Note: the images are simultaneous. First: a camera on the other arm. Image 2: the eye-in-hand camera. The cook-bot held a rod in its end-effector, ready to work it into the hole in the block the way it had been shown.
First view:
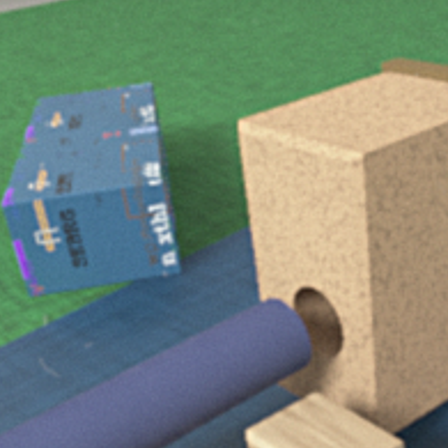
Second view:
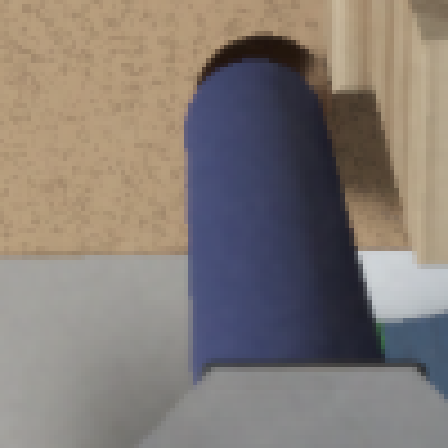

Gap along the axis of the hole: 9.0 mm
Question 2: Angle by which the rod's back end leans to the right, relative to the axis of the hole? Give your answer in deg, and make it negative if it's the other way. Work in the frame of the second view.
3
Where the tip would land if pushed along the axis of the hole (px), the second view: (253, 99)
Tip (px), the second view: (254, 126)
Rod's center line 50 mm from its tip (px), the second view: (285, 344)
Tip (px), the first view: (286, 333)
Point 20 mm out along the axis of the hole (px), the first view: (247, 358)
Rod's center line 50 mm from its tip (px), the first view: (83, 442)
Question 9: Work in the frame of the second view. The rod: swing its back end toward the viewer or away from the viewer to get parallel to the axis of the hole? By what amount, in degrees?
Toward, 1°
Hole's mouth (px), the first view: (317, 322)
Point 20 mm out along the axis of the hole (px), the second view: (265, 161)
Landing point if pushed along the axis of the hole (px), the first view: (317, 317)
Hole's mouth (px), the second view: (263, 99)
